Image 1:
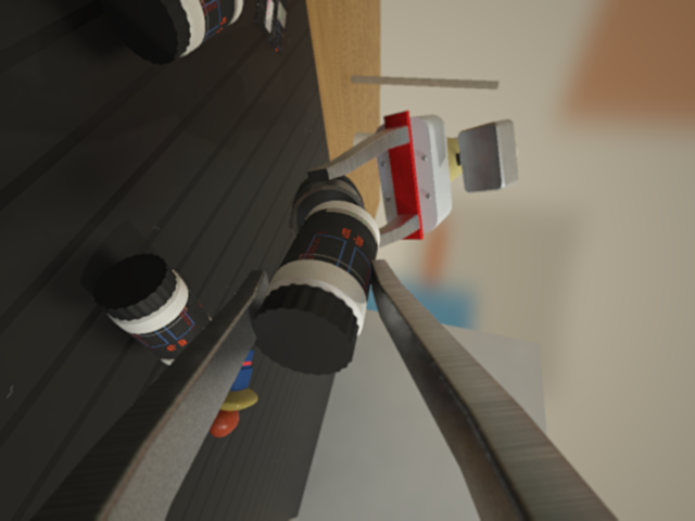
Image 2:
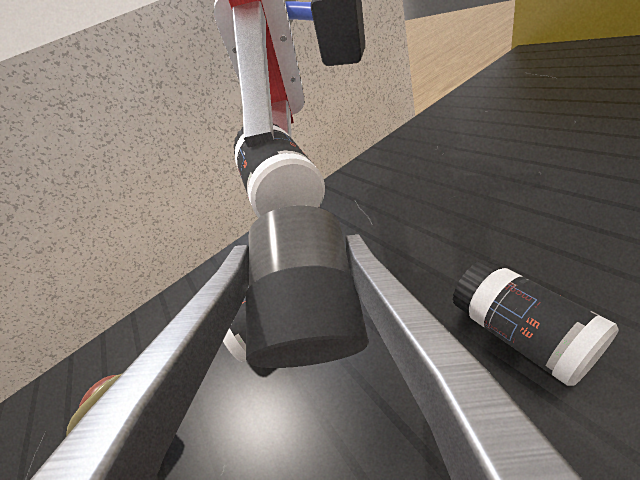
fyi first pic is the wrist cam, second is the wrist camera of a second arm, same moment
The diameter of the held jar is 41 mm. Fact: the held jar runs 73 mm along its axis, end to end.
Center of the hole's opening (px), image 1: (329, 225)
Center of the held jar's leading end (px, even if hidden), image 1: (342, 233)
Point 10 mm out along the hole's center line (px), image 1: (329, 230)
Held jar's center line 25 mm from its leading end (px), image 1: (331, 262)
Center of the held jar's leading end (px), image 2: (290, 197)
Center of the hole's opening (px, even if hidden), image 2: (295, 233)
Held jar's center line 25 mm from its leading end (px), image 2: (278, 177)
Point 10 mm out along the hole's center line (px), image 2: (293, 218)
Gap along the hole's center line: 19.0 mm
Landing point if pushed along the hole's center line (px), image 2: (293, 226)
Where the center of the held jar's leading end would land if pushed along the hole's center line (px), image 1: (340, 223)

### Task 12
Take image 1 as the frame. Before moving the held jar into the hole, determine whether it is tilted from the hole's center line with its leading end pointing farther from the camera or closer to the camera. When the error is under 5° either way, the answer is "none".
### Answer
Closer

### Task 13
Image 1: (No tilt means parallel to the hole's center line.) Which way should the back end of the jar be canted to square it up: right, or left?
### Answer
It should be canted right.

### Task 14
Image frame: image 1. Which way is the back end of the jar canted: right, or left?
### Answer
It's canted left.

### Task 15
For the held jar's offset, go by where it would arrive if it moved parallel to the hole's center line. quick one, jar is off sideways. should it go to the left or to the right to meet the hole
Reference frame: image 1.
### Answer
to the left

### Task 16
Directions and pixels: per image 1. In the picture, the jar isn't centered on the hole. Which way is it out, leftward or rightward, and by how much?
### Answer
Rightward, 6.7 mm
